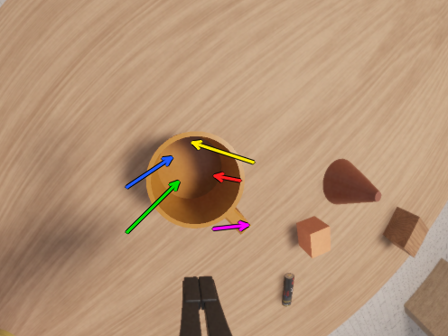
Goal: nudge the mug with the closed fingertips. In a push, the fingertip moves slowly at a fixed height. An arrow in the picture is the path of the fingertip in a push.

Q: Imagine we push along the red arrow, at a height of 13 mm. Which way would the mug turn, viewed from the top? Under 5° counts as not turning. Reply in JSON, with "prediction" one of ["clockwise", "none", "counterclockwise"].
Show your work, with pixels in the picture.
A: The push goes from (239, 180) to (215, 175).
In the picture, it goes mostly left.
The center of mass is at (196, 176).
The push's line passes through the center of mass.
Pushing left, through the center of mass, slides it with almost no turn.
Answer: {"prediction": "none"}
